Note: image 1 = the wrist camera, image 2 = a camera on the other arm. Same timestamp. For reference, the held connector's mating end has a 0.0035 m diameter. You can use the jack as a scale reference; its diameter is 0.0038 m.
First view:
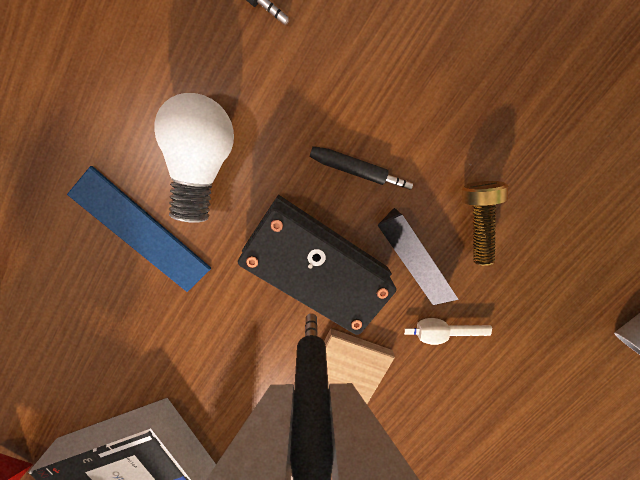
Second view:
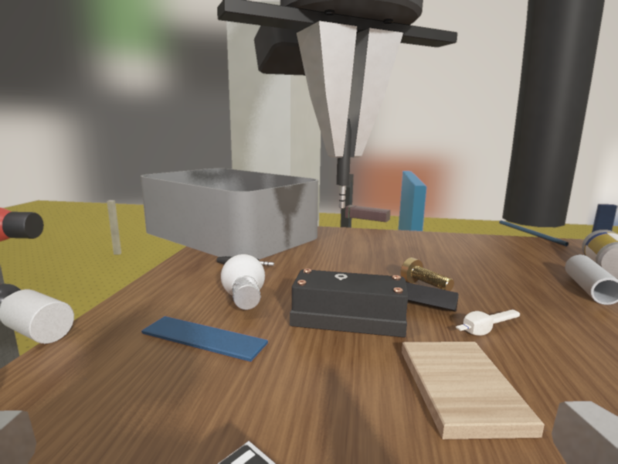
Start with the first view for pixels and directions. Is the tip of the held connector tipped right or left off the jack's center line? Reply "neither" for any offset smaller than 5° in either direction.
neither
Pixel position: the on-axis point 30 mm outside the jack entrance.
(318,290)
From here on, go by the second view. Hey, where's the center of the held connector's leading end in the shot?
(341,208)
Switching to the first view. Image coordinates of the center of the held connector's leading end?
(311,317)
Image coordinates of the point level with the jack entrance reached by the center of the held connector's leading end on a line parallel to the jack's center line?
(311,261)
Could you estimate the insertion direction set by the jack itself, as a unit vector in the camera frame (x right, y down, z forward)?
[-0.03, -0.32, 0.95]
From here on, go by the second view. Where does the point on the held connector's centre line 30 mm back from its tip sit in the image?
(343,156)
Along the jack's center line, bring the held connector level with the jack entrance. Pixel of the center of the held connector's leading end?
(339,277)
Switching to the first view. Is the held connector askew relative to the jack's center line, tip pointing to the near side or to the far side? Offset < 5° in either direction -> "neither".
neither
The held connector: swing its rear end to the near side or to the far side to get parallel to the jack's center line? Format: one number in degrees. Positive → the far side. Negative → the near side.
0
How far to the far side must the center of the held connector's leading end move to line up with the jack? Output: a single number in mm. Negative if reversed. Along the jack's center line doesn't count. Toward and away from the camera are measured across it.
-1.7
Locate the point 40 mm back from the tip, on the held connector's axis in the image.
(311,439)
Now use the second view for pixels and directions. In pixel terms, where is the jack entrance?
(341,276)
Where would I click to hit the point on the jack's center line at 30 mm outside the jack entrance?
(342,230)
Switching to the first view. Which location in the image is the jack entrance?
(316,257)
